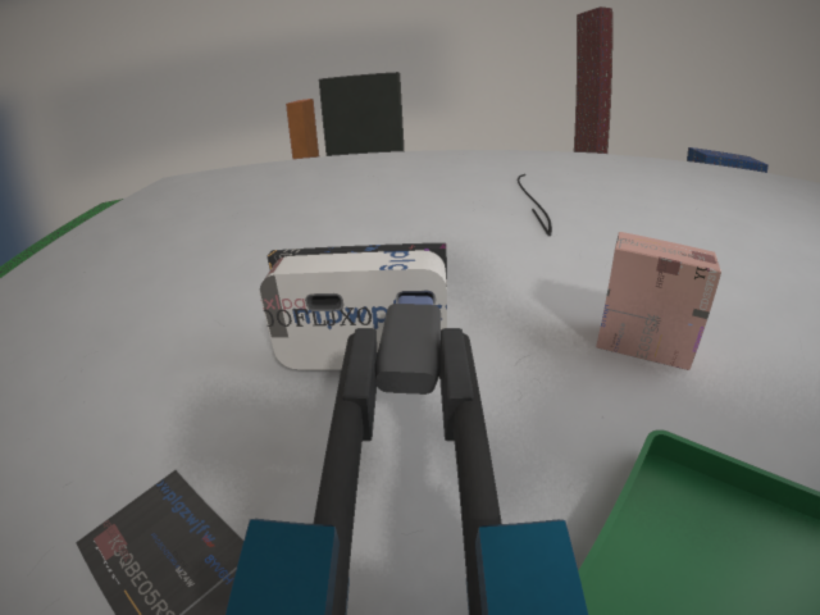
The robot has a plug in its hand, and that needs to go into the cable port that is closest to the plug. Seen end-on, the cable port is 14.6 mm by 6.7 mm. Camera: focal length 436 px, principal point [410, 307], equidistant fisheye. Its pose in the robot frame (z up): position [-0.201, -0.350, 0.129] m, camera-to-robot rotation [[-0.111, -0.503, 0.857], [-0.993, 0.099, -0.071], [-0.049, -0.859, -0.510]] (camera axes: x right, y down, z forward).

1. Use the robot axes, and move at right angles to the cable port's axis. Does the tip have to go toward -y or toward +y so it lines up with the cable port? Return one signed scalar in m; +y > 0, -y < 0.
-0.0001

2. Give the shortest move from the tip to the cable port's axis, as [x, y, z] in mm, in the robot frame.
[0.0, -0.1, 0.2]

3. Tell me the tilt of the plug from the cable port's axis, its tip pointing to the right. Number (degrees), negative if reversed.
2

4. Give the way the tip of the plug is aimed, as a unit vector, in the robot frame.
[0.98, -0.18, -0.01]

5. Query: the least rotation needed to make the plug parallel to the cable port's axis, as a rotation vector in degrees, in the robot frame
[0, -1, 2]

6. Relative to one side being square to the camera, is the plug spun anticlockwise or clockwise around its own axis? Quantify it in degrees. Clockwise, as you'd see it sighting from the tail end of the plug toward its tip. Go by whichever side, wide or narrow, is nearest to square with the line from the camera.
Anticlockwise, 6°

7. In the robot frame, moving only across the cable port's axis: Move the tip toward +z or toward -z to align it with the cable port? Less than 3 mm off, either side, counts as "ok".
ok

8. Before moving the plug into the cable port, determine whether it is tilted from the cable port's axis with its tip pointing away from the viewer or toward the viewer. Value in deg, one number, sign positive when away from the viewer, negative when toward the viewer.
1

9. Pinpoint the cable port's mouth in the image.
[415, 299]

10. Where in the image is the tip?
[415, 302]

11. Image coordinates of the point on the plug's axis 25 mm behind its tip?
[411, 337]

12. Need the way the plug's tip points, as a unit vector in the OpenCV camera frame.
[0.07, -0.50, 0.86]

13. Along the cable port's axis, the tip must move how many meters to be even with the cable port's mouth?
0.0019 m

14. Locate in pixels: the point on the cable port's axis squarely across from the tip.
[415, 302]

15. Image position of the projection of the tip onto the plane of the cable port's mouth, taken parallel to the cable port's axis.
[415, 300]

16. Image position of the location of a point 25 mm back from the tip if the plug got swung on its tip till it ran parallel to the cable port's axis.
[413, 338]
